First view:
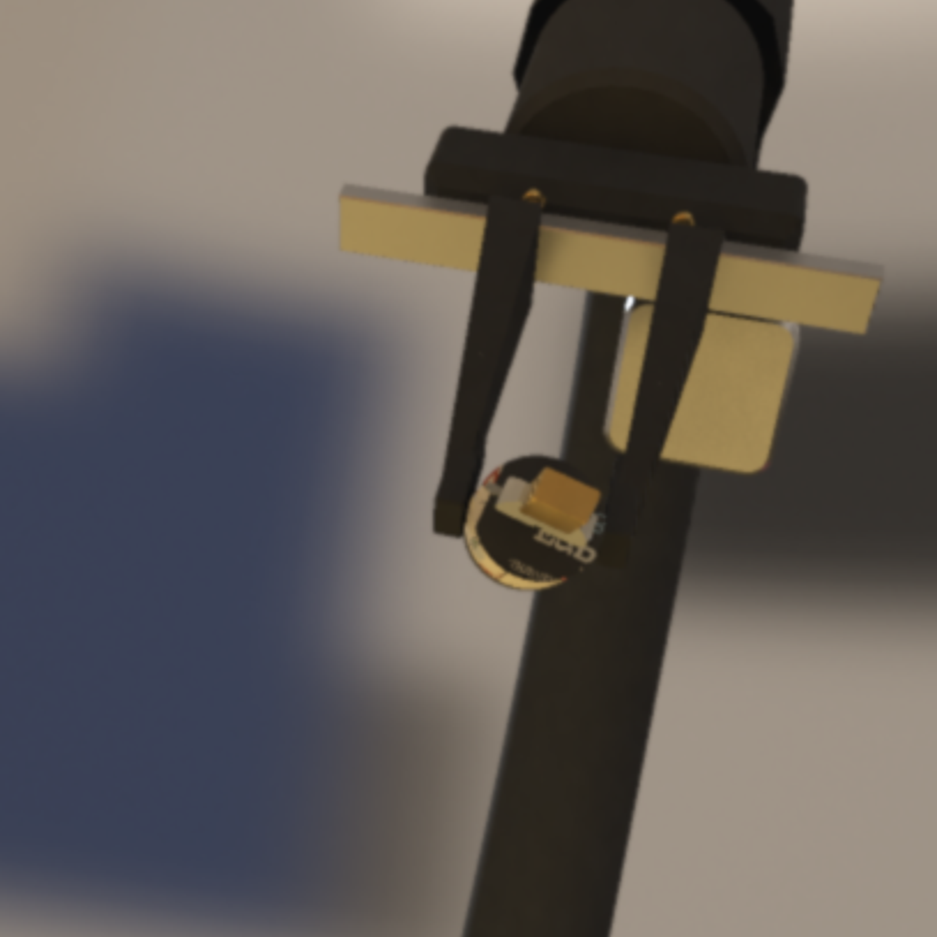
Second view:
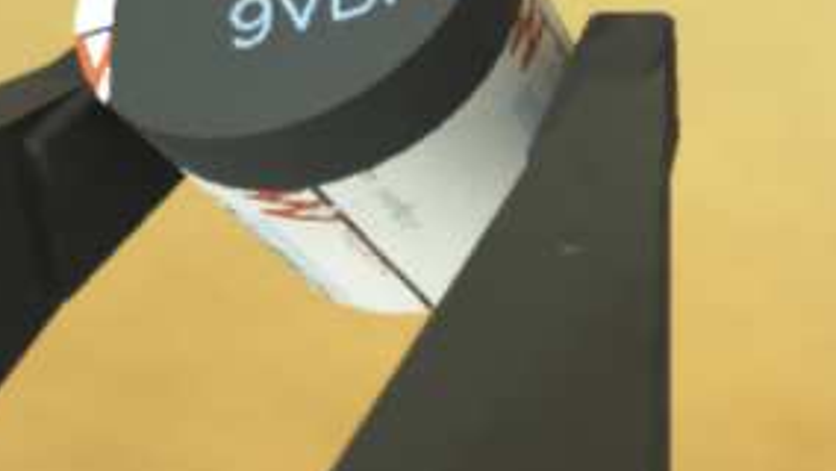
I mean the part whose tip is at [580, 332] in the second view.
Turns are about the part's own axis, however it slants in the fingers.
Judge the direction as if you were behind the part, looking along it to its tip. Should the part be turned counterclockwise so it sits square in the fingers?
no

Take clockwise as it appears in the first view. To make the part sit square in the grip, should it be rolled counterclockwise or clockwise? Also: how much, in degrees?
counterclockwise, 13.0°

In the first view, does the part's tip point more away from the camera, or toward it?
toward

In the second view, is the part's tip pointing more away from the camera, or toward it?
away

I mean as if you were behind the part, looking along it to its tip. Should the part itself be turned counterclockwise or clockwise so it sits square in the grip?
clockwise
